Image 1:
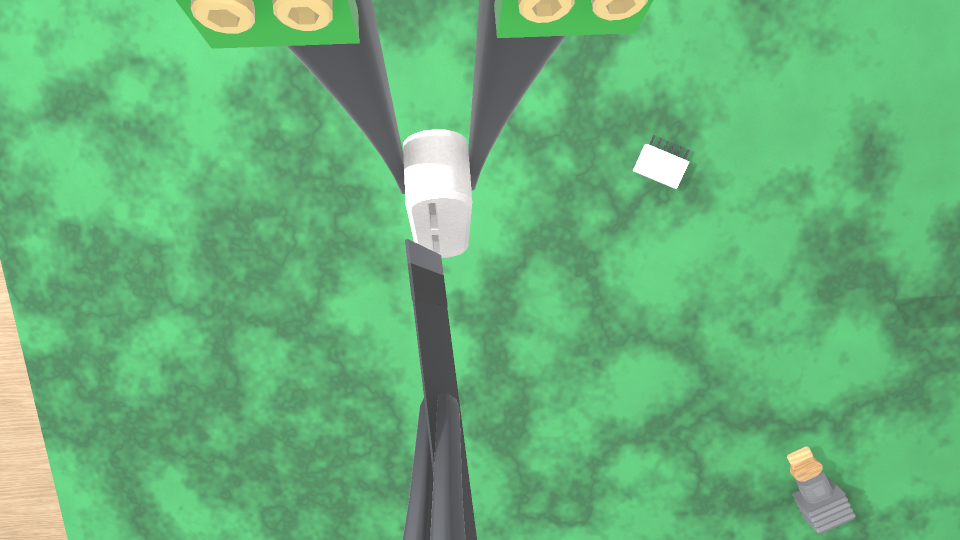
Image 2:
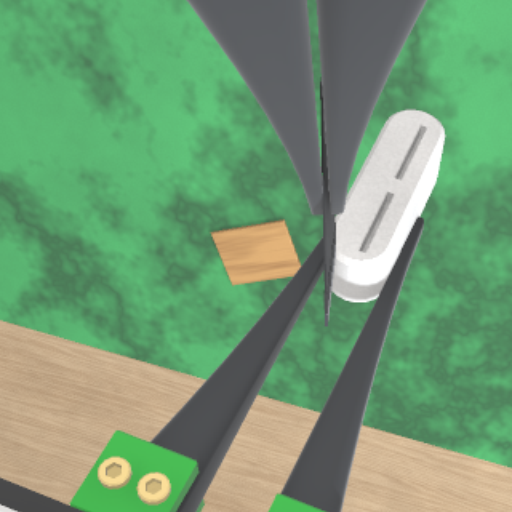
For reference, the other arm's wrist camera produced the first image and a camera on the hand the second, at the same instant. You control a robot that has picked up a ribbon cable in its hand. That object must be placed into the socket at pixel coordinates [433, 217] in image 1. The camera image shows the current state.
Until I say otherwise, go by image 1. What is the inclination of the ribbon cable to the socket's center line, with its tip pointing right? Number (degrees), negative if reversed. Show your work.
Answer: Tip at (424, 247)
20 mm back along its center line: (438, 361)
If it were straight, that would be at (430, 361)
The difference has a component of 7.7 px right
At about 5.92 px/mm, that's 7.7 / 5.92 = 1.3 mm
Its back end leans asin(1.3 / 20) = 4° that way, so its tip points left
=> -4
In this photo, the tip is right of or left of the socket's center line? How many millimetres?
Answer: 2.1 mm left
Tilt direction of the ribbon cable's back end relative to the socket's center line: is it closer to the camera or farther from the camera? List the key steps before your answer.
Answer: If it were straight, the ribbon cable would be seen about 73° from end-on
It's seen about 78° from end-on
Its back end leans 78 - 73 = 5° farther from the camera, so its tip points closer to the camera
=> Farther
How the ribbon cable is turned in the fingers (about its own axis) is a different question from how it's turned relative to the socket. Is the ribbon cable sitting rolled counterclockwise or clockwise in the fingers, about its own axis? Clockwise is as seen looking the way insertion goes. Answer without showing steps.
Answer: Clockwise
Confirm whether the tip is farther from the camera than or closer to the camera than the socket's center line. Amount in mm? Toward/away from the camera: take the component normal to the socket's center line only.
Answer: 31.5 mm closer
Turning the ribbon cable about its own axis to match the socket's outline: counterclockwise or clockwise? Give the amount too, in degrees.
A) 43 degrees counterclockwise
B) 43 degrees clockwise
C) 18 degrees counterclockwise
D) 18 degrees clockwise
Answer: D
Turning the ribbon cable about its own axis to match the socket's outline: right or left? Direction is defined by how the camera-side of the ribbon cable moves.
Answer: Right
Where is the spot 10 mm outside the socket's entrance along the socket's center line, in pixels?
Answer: (435, 257)
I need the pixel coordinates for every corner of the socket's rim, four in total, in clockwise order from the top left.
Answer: (428, 203), (435, 203), (437, 229), (431, 229)
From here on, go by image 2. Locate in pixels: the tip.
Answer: (330, 290)
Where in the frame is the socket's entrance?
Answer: (377, 220)
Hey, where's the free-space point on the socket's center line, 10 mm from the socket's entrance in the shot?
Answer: (379, 193)
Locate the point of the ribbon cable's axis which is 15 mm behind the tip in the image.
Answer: (329, 239)
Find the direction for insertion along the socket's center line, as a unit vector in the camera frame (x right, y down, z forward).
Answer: [-0.10, 0.49, 0.87]
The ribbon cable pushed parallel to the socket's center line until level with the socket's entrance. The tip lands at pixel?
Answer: (328, 333)
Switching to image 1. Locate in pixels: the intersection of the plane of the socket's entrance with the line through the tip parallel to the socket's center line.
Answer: (419, 159)
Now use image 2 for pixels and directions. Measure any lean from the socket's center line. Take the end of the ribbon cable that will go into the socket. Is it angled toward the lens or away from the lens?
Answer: Toward the lens
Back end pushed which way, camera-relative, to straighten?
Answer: Toward the camera.
